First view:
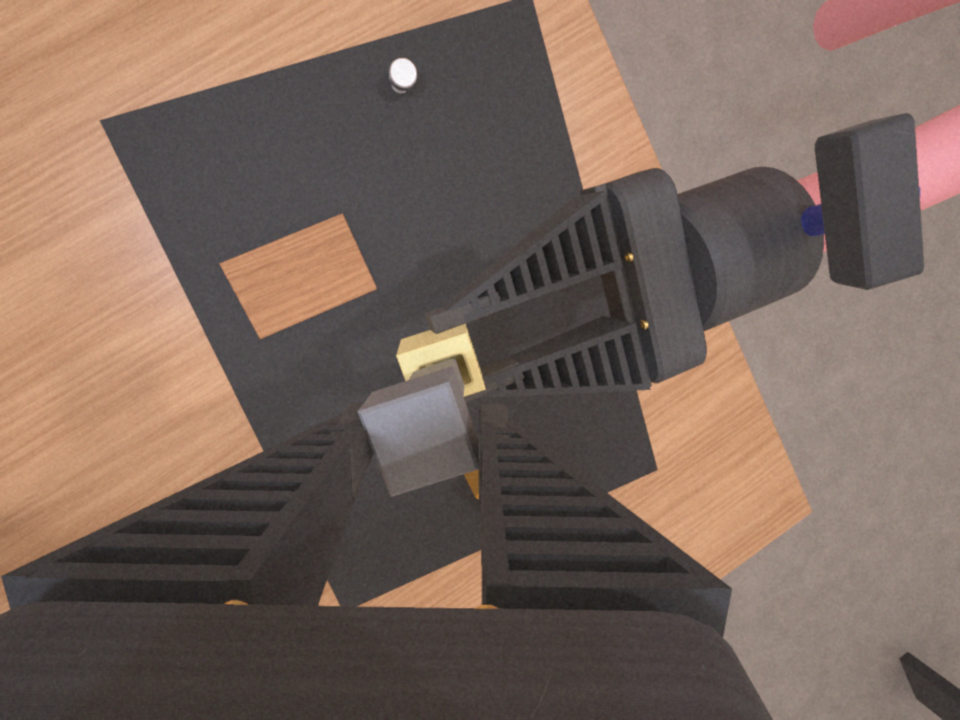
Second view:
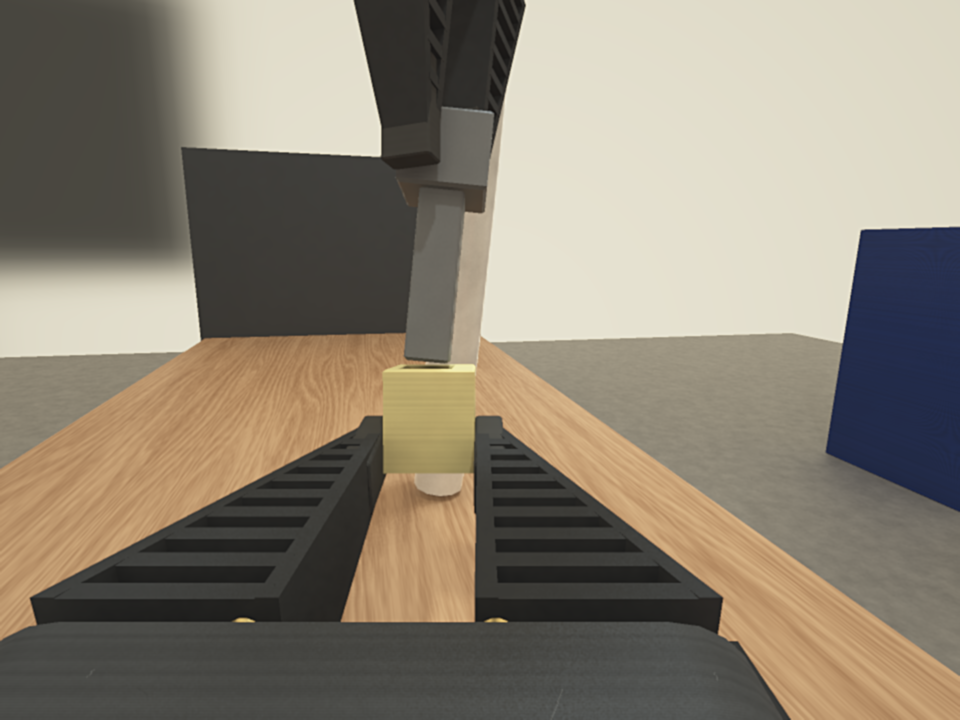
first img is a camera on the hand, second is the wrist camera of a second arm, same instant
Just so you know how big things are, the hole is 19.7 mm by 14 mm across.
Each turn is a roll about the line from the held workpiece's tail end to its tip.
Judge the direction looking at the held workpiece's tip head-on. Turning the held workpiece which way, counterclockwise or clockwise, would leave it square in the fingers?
counterclockwise
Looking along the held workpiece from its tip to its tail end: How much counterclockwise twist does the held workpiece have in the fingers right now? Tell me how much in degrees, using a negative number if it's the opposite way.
-20
